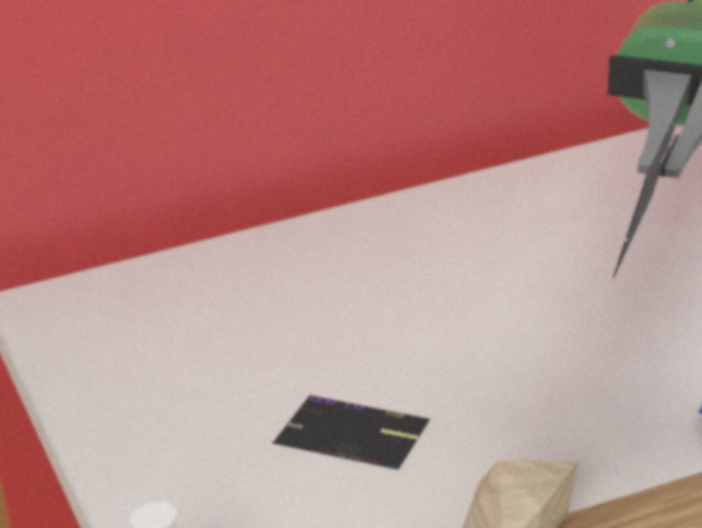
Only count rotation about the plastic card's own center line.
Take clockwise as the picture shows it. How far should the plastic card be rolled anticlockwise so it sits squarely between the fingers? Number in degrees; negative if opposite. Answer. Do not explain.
13
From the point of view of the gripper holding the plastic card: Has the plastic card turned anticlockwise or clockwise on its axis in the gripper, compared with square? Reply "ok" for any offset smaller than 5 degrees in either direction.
anticlockwise
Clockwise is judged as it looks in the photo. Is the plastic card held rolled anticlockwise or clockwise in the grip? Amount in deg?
clockwise, 13 degrees
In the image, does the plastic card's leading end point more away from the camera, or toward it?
toward
